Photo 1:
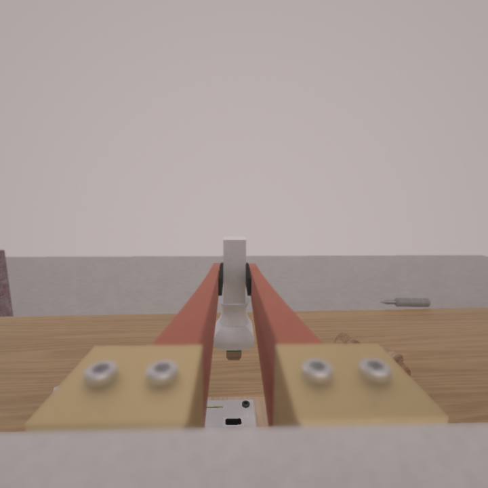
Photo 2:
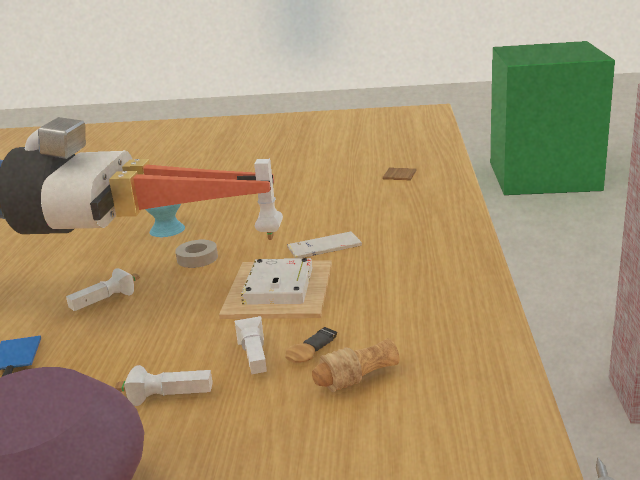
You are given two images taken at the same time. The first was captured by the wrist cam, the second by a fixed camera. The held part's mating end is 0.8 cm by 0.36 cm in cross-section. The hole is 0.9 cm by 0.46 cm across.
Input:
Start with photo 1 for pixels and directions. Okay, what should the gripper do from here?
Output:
It's lined up and straight, so slide it straight in.
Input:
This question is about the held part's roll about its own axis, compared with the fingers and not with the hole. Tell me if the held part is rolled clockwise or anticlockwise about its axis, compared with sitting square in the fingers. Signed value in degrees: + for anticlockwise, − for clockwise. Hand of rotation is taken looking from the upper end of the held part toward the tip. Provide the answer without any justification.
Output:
0
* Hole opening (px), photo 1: (233, 421)
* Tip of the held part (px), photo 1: (233, 358)
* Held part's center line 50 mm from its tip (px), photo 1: (234, 267)
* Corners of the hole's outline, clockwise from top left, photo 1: (225, 418), (241, 418), (241, 424), (225, 425)
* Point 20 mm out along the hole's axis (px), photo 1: (233, 389)
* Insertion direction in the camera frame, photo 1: [-0.01, 0.98, 0.17]
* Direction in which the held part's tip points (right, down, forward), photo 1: [-0.01, 0.98, 0.17]
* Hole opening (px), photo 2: (275, 280)
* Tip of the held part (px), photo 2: (270, 238)
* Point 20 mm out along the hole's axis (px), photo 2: (273, 258)
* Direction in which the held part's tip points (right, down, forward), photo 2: [0.08, 0.91, 0.41]
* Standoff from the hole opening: 0.0379 m
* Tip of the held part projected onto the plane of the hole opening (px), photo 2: (275, 280)
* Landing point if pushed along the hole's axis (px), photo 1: (233, 421)
